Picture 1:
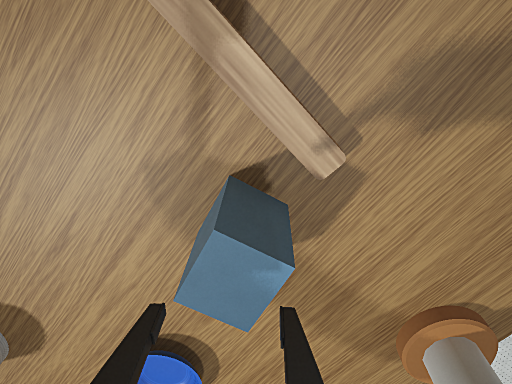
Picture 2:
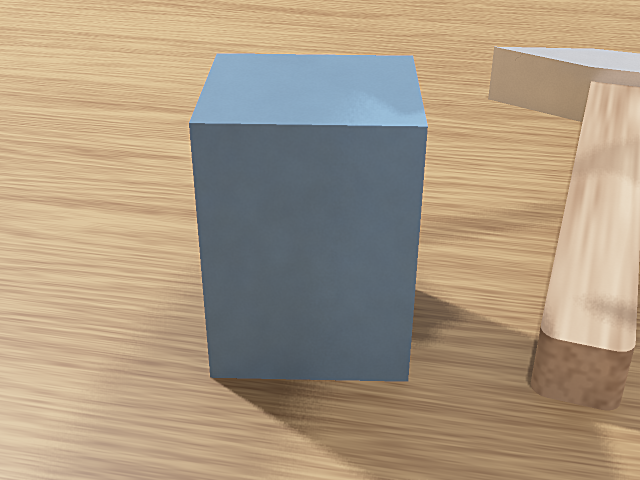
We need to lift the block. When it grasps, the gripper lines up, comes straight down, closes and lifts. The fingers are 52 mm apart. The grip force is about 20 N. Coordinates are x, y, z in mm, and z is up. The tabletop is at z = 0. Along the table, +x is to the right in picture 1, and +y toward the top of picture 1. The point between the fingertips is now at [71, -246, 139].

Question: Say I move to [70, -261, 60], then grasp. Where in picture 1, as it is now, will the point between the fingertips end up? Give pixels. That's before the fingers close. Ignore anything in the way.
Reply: [235, 242]

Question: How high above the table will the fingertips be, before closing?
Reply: 60 mm

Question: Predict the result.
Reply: A finger hits the block on the way in.
